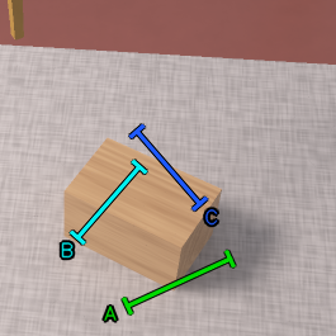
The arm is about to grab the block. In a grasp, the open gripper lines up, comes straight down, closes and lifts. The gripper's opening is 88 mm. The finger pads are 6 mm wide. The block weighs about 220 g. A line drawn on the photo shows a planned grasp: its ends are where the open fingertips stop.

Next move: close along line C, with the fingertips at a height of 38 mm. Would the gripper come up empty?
Yes.
